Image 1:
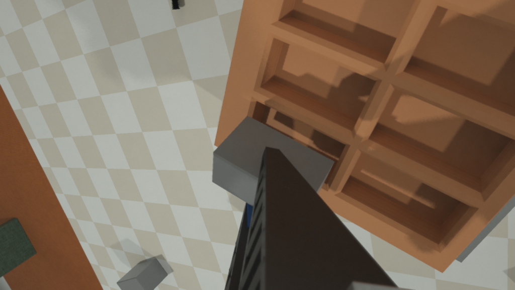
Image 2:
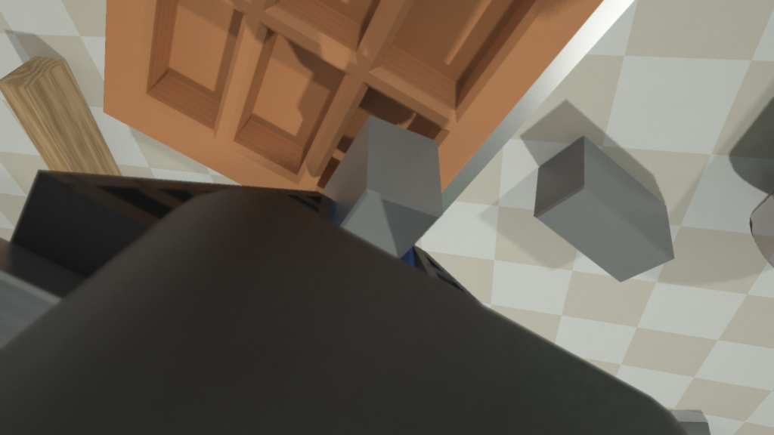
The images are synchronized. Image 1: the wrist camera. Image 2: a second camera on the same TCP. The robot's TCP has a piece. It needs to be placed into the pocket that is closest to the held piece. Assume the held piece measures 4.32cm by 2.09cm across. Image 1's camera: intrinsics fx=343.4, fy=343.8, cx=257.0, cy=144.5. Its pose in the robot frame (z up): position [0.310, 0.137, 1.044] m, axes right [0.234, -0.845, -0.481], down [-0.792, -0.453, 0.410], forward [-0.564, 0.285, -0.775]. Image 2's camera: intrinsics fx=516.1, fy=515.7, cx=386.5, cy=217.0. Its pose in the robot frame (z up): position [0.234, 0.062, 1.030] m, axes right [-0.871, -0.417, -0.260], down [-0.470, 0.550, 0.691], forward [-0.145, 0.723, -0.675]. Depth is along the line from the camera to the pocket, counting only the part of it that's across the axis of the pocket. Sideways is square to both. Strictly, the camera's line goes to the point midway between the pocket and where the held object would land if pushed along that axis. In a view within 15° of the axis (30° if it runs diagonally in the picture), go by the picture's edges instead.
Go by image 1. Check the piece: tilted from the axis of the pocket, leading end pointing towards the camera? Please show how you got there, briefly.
Leading end at (285, 151)
20 mm back along its center line: (263, 181)
If it were straight, that would be at (265, 172)
The difference has a component of 8.9 px away from the camera
At about 1.78 px/mm, that's 8.9 / 1.78 = 5.0 mm
Its rear end leans asin(5.0 / 20) = 14° that way, so its leading end points towards the camera
=> Yes
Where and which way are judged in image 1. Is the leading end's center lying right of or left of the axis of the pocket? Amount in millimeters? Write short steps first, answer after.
Leading end at (285, 151), pocket at (290, 144)
Gap along the axis ≈ 5.4 mm
Pushed straight in, it lands at (290, 146)
Its miss has a component of 2.0 px right
Scale that way ≈ 2.14 px/mm
Offset = 2.0 / 2.14 = 0.9 mm
=> 0.9 mm right
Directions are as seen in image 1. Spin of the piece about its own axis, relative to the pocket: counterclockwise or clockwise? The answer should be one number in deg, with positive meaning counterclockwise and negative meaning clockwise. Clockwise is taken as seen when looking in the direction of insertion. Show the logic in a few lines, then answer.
Across its leading end, its midline runs from (247, 130) to (326, 173)
Matched to the pocket, that would run from (247, 131) to (327, 172)
So it's rolled about 2° clockwise
=> -2
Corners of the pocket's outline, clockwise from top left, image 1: (254, 102), (344, 146), (325, 186), (243, 142)
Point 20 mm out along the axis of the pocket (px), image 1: (270, 163)
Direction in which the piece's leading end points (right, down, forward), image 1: [0.51, -0.62, 0.60]
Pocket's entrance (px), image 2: (371, 163)
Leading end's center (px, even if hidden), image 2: (370, 175)
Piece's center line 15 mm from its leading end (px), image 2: (368, 213)
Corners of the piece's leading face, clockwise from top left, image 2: (371, 115), (433, 140), (369, 221), (315, 205)
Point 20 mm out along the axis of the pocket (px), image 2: (351, 207)
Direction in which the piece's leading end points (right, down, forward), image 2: [0.01, -0.78, 0.62]
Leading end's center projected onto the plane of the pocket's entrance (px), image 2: (375, 163)
